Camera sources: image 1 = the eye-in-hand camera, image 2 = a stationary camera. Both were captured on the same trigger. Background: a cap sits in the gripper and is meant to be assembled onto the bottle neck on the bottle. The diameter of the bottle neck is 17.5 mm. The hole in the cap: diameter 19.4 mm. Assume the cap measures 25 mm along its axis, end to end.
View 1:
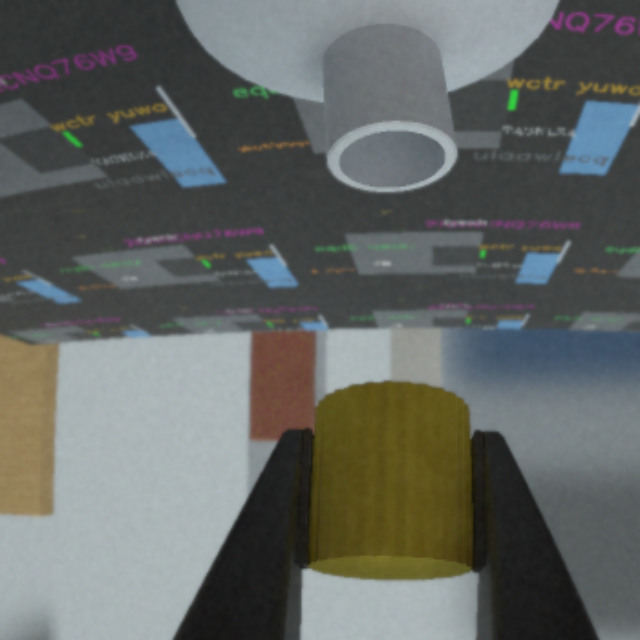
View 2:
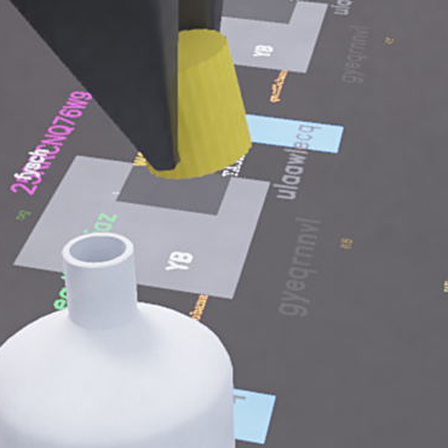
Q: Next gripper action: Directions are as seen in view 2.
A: Swing the cap's tail end 11° to the right, pivoting on its leading end. Move the cap 2.5 cm to the left and 1.1 cm away from the viewer. Then push it straight on.

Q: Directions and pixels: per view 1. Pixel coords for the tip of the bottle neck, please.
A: (392, 160)

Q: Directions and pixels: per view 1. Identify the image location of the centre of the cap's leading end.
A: (392, 412)

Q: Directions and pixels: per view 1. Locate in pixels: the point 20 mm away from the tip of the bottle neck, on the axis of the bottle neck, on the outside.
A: (404, 296)

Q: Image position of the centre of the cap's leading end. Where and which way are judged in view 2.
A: (199, 152)

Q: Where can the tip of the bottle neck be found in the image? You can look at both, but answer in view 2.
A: (97, 248)

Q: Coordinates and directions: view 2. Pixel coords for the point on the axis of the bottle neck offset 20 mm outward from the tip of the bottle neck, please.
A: (91, 175)

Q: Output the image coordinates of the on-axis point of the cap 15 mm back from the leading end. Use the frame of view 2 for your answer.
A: (183, 93)

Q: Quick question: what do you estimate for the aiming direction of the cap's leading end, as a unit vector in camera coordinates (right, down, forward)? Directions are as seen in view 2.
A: [0.26, 0.86, 0.44]

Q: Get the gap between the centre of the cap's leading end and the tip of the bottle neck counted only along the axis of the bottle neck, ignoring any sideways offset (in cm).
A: 2.9 cm

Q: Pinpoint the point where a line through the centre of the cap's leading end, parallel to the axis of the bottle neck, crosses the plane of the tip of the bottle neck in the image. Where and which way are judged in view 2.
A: (203, 263)

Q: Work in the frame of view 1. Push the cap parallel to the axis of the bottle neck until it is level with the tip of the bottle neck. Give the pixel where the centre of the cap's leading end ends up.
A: (381, 248)

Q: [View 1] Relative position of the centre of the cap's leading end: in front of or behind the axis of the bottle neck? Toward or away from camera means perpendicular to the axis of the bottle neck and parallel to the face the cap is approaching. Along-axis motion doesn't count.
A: Behind

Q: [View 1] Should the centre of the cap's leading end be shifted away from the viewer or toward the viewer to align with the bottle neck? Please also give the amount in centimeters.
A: Toward, 2.7 cm
